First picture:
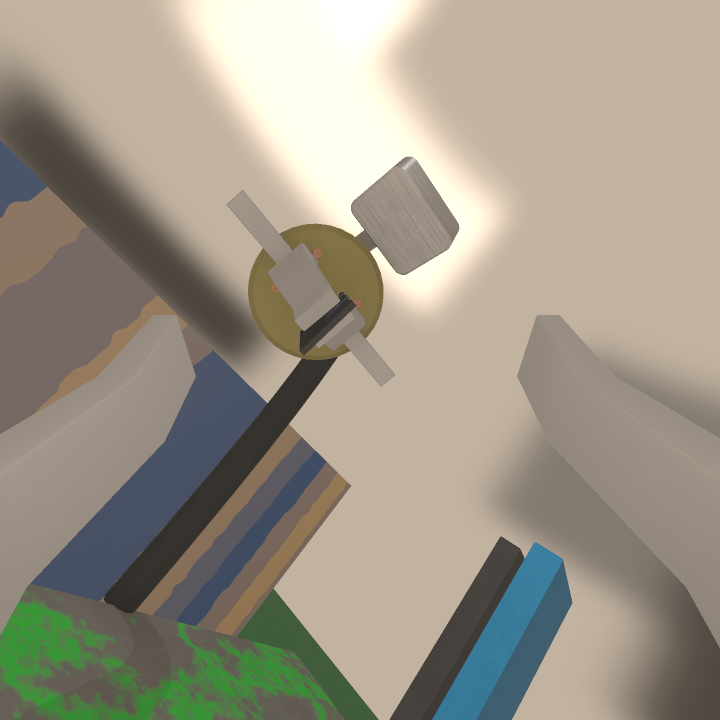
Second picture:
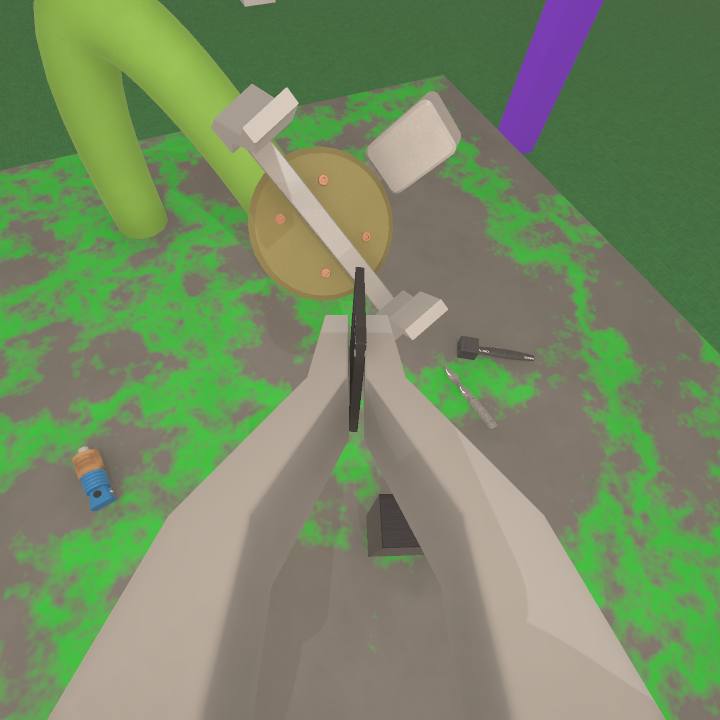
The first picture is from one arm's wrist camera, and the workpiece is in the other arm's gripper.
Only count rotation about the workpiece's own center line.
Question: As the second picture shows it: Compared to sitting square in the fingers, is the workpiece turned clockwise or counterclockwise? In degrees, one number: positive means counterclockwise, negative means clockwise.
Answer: -4.0
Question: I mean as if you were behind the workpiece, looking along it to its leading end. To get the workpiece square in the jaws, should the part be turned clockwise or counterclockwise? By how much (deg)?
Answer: counterclockwise, 4.0°
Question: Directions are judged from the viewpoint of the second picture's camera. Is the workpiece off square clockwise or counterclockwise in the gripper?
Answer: clockwise
